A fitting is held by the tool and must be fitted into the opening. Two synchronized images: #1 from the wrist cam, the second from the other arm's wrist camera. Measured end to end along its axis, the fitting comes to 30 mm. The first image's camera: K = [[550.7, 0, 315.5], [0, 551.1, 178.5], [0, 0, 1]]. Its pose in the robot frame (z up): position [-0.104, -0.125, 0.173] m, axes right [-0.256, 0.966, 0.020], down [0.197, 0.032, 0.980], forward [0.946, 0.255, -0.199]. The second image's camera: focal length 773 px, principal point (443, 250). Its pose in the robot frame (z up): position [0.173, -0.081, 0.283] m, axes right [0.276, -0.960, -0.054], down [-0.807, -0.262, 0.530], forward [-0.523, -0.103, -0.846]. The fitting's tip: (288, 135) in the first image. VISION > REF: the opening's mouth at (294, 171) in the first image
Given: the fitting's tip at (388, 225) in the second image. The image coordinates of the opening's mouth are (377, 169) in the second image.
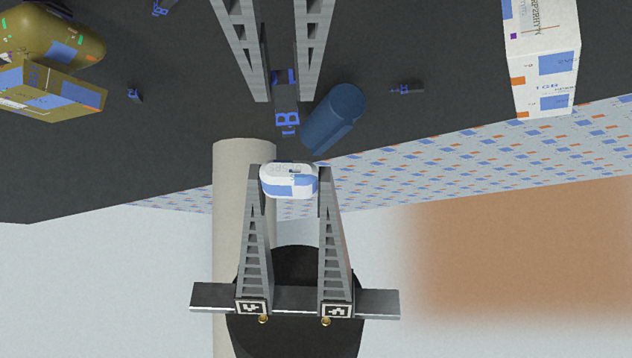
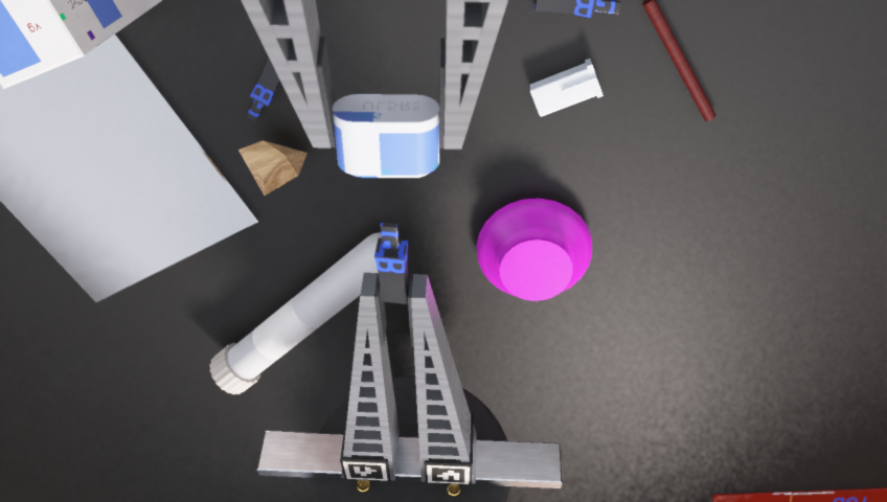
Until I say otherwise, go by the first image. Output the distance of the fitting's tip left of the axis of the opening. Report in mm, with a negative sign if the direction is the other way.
0.9
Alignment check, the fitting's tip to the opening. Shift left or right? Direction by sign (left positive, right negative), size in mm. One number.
-0.9
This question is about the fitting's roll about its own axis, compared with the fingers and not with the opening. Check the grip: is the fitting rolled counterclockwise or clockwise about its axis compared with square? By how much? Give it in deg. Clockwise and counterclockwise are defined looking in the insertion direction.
Counterclockwise, 5 deg
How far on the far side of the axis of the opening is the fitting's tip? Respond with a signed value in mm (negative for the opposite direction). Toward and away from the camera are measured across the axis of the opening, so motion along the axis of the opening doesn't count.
4.3
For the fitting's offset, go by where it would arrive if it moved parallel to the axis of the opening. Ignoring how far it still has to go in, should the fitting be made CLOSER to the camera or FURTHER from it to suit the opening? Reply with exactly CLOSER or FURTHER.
CLOSER
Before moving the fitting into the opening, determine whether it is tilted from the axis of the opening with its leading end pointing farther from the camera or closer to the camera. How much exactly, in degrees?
Closer, 8 deg
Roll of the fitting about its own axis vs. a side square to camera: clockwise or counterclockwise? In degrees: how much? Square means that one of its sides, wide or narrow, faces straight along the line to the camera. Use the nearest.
Clockwise, 1 deg
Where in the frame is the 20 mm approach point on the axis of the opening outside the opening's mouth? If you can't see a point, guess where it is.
(292, 147)
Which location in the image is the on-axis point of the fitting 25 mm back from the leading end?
(284, 87)
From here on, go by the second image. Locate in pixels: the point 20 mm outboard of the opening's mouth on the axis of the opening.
(381, 235)
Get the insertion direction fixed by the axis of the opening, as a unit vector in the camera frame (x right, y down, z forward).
[0.01, -0.72, -0.69]
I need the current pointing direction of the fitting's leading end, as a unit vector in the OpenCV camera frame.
[0.00, -0.61, -0.79]
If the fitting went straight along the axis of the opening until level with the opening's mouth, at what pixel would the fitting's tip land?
(385, 158)
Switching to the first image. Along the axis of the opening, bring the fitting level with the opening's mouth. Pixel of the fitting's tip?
(291, 160)
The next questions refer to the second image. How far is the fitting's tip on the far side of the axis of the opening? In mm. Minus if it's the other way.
4.0
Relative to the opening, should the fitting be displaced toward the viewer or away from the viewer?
Toward the viewer
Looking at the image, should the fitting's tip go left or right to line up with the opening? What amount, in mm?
Left, 1.9 mm
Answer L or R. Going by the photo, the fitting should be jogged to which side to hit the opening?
L
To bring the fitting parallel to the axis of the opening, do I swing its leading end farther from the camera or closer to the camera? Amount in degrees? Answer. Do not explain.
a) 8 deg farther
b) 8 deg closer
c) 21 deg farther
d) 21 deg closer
a
